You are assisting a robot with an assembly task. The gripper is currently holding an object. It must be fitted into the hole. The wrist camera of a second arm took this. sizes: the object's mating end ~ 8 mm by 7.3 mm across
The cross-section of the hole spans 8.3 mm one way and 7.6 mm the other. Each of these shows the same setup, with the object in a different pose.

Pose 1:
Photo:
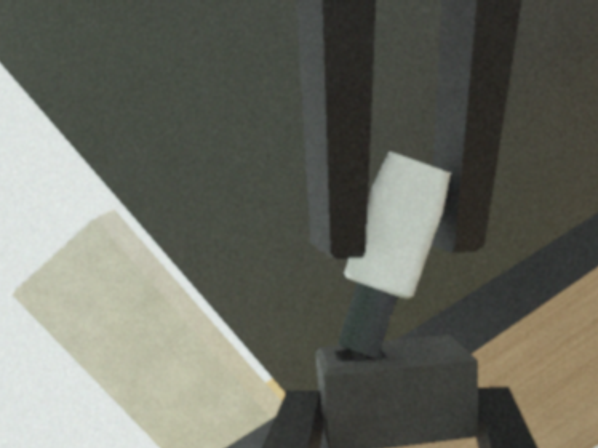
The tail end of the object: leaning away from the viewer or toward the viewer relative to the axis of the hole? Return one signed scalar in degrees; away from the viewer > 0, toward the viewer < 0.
2
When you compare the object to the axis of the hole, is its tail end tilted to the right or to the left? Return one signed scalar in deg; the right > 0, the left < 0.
22
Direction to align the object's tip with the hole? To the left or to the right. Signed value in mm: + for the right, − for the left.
0.1
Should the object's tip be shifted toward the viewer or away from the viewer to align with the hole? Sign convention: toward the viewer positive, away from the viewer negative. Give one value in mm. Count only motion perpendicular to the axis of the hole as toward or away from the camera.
-2.3
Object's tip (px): (358, 348)
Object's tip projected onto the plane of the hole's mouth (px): (359, 357)
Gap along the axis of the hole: 1.7 mm

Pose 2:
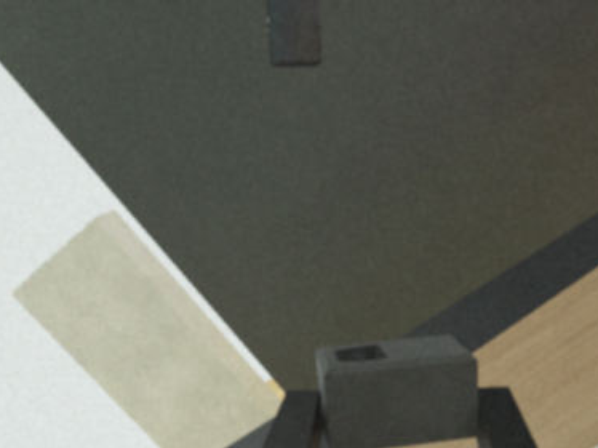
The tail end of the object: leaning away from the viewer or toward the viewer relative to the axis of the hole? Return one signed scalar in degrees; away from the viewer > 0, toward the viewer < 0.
-2
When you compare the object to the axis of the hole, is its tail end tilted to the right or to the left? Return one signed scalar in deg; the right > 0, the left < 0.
1
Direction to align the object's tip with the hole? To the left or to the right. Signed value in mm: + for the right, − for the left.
6.9
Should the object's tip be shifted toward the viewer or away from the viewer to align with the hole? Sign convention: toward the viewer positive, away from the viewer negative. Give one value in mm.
-4.9
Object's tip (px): (295, 65)
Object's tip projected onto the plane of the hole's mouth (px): (321, 364)
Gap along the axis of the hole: 47.8 mm

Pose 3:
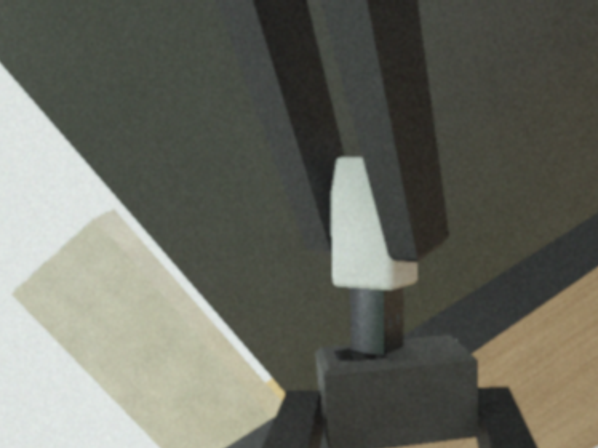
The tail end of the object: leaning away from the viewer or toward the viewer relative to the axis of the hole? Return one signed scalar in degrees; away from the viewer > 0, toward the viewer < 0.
3
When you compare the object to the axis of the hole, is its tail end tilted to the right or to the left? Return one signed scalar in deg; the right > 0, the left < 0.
3
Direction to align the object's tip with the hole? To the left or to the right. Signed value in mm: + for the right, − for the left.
-3.1
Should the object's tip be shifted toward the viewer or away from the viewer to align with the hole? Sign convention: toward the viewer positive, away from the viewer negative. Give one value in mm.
0.4
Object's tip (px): (376, 349)
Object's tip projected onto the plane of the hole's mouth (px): (376, 352)
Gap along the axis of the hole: 0.5 mm

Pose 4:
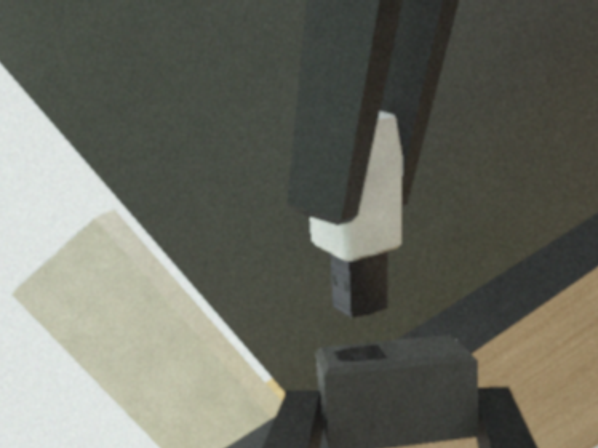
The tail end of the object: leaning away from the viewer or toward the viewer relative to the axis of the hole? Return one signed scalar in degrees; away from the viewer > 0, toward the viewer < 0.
-14
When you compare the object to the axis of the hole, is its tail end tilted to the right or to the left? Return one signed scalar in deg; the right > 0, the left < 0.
2
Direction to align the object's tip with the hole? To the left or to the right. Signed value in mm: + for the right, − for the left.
-0.4
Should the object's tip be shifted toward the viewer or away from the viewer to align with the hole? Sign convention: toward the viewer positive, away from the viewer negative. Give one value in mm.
2.2
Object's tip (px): (358, 307)
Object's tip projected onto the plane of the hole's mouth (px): (361, 350)
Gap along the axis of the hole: 8.2 mm

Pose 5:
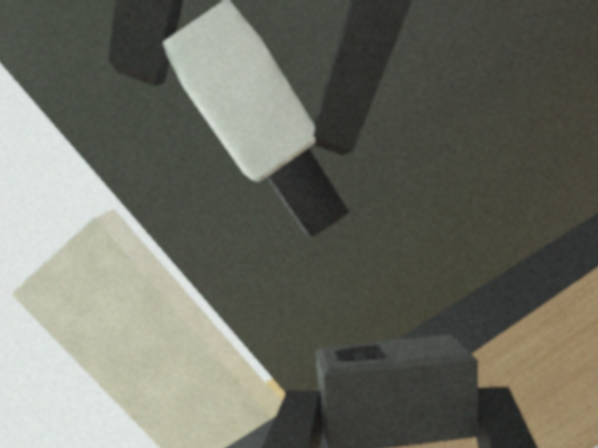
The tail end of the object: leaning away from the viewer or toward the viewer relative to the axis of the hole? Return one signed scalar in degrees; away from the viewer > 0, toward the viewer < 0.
-13
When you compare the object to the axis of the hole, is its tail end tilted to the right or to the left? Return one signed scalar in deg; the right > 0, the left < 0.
-28
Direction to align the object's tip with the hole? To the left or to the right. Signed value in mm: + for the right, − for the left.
4.2
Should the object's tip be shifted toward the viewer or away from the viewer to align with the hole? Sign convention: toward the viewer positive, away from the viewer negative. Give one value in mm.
-6.0
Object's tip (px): (325, 221)
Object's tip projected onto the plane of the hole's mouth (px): (336, 365)
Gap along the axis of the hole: 24.4 mm

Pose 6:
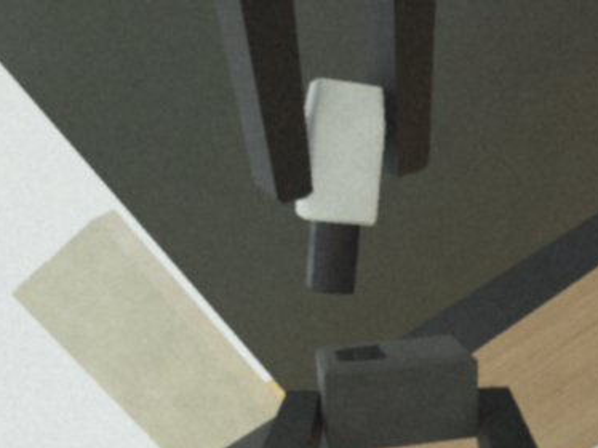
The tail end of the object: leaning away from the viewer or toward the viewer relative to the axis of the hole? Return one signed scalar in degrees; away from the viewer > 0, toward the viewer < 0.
1
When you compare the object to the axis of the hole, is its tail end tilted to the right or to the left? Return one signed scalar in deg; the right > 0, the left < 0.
9
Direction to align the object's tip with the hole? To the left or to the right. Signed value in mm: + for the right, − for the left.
4.5
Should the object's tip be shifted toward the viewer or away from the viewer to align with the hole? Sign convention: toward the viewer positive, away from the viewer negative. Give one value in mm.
-0.8
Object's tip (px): (329, 289)
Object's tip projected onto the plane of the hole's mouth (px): (334, 356)
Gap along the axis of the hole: 12.3 mm

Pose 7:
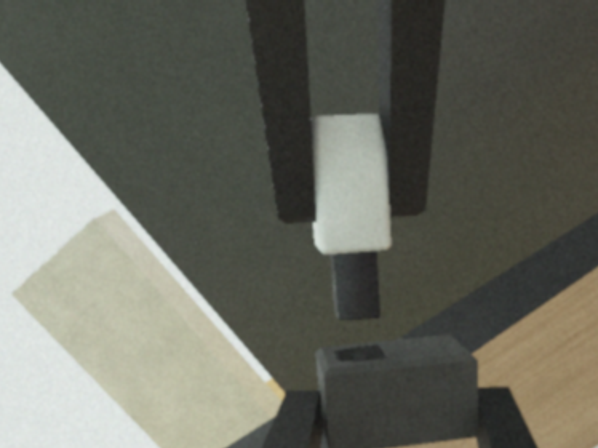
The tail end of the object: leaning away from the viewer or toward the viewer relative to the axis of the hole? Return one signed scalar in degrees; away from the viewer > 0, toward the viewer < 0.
0
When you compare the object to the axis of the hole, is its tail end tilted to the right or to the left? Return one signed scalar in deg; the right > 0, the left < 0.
0
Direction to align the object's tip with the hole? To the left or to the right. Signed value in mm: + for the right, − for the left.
0.0
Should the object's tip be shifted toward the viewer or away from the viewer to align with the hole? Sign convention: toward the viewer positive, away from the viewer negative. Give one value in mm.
0.0
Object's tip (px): (356, 315)
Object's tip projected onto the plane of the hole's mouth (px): (359, 353)
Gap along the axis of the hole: 7.2 mm

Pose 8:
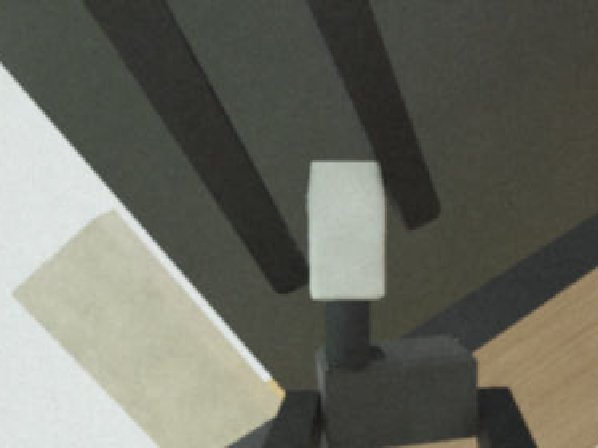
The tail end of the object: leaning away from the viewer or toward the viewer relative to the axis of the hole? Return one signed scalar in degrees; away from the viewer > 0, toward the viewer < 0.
1
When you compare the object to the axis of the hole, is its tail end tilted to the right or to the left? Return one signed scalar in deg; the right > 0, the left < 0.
3
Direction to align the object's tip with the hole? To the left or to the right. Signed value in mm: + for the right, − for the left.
2.2
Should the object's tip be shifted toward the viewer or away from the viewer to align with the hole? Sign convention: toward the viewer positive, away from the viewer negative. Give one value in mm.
-5.3
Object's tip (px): (347, 361)
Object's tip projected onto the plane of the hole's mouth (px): (347, 363)
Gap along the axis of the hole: 0.4 mm
